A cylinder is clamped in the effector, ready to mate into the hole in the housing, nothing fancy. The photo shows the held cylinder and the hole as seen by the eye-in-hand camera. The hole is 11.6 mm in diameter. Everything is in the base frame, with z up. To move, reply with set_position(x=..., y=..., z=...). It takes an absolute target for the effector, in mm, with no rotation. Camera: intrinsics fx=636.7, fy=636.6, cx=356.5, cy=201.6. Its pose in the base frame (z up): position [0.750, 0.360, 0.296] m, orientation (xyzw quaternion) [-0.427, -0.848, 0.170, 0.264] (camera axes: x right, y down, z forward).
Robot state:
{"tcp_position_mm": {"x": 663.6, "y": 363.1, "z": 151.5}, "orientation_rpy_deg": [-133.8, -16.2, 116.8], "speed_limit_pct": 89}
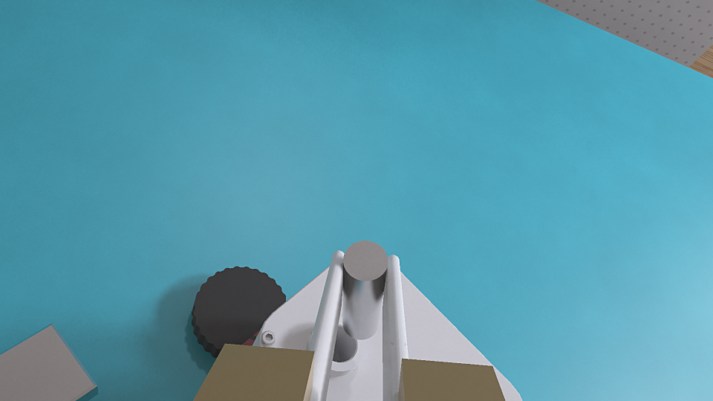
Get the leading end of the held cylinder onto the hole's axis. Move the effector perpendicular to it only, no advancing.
set_position(x=667.1, y=361.7, z=151.5)

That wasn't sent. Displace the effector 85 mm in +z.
set_position(x=663.6, y=363.1, z=236.5)
